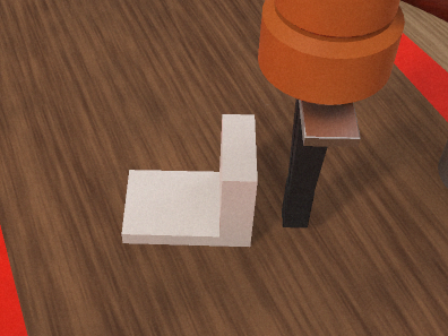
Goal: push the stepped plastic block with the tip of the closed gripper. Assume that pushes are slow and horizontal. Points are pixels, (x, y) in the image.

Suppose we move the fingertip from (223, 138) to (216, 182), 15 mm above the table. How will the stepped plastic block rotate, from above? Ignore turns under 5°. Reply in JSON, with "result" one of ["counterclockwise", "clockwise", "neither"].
{"result": "neither"}
